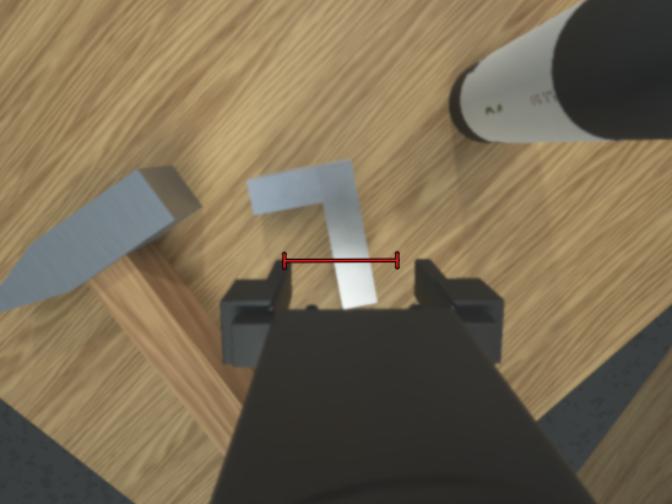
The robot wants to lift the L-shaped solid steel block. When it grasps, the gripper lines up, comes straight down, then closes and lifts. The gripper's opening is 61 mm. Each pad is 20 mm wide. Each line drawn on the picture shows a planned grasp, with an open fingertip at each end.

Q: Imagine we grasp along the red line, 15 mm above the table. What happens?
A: It's held firmly, and lifts cleanly.
